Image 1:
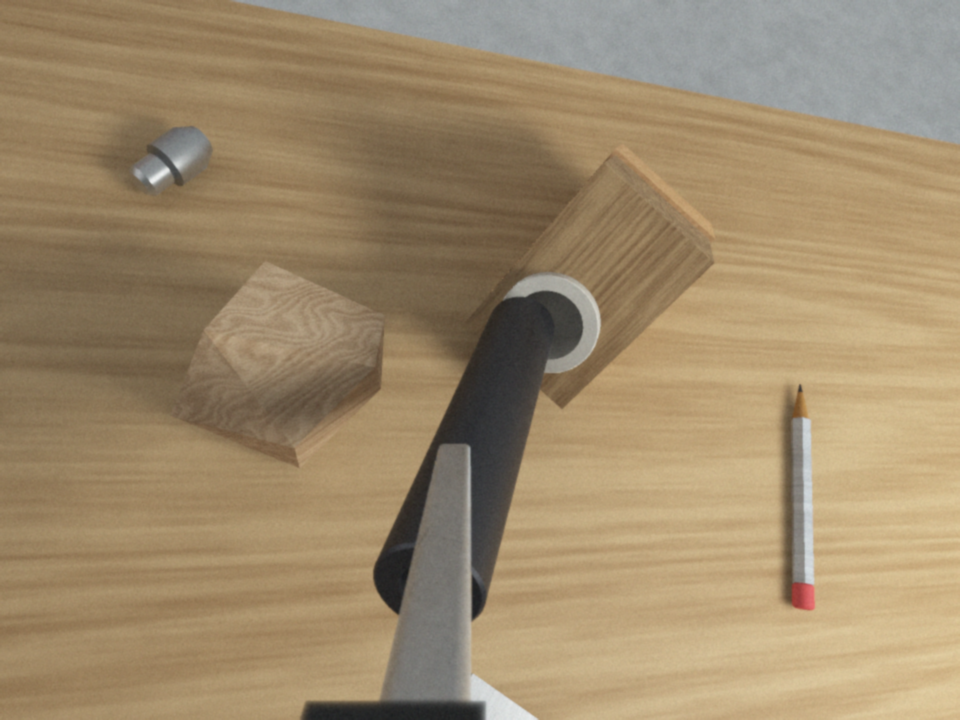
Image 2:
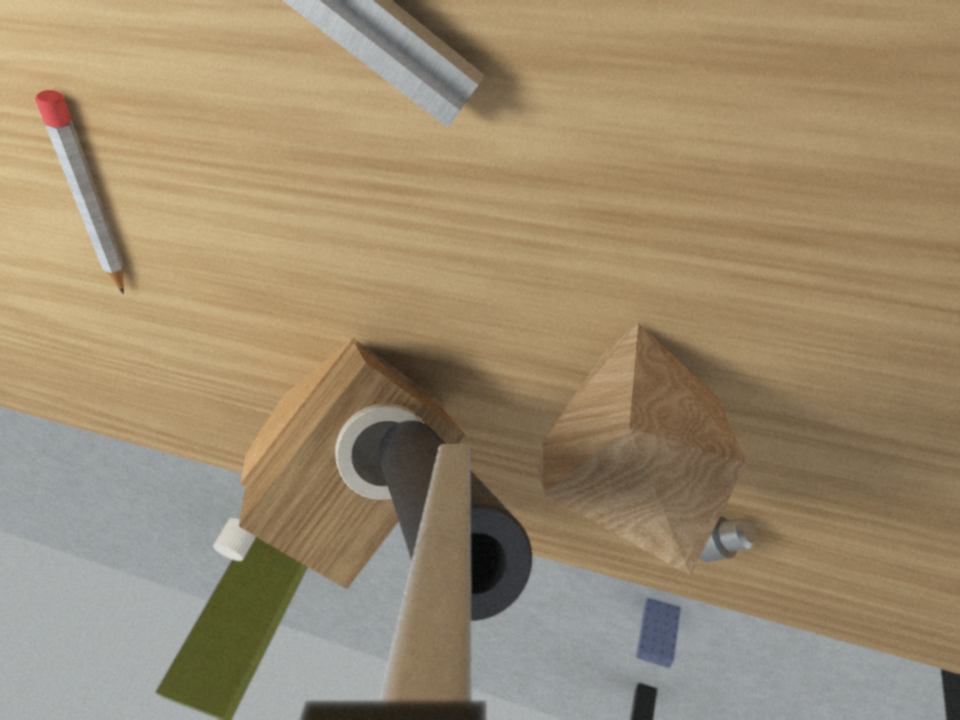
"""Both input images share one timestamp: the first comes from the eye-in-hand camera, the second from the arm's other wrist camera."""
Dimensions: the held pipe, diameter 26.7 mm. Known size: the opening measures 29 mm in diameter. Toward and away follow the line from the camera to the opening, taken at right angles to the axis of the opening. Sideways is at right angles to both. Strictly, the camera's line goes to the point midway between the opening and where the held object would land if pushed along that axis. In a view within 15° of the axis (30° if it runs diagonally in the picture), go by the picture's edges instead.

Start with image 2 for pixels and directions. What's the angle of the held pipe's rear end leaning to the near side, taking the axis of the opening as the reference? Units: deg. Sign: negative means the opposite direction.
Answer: 9

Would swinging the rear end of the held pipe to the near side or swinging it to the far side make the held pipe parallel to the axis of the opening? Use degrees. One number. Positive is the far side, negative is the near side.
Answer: 9
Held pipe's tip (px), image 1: (521, 327)
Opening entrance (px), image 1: (547, 325)
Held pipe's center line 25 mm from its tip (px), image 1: (511, 356)
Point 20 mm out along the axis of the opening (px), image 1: (537, 341)
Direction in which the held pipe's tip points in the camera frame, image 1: [0.21, -0.46, 0.86]
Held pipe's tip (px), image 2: (410, 451)
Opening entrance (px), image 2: (385, 453)
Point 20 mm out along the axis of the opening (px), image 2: (392, 470)
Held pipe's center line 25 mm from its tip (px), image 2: (417, 463)
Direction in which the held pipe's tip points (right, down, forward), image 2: [-0.21, -0.04, 0.98]
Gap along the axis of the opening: 2 mm
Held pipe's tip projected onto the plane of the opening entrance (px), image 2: (409, 450)
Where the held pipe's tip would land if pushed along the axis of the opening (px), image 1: (522, 325)
